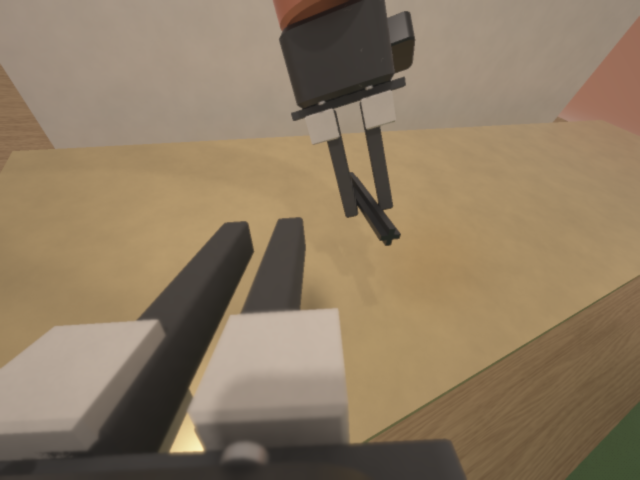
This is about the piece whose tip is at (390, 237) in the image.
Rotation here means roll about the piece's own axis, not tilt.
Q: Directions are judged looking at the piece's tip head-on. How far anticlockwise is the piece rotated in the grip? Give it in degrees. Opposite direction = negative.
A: -20

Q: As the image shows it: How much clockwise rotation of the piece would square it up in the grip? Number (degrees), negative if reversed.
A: -20

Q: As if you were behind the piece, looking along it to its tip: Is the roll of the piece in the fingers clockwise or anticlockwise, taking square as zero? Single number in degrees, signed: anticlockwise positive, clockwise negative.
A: 20
